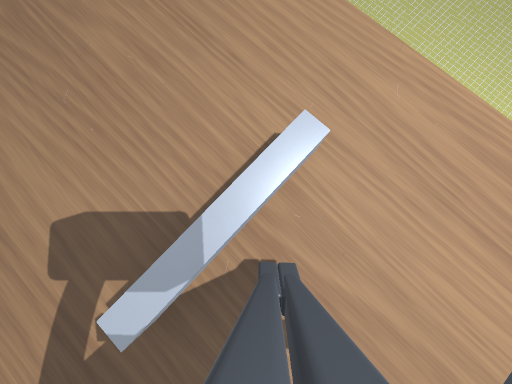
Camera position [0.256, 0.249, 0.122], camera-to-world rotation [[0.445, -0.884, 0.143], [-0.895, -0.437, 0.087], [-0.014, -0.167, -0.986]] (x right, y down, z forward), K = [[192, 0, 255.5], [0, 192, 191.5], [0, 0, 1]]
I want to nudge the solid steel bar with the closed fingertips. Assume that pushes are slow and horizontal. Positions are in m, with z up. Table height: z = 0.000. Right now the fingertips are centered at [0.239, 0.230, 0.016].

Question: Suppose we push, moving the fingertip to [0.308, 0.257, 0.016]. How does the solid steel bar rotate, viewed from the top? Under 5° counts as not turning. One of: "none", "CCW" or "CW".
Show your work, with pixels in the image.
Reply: The push goes from [276, 270] to [286, 137].
In the image, it goes mostly up.
The center of mass is at [227, 219].
The push's line passes right of the center of mass.
Pushing up, right of the center of mass, turns it counterclockwise.
Answer: CCW
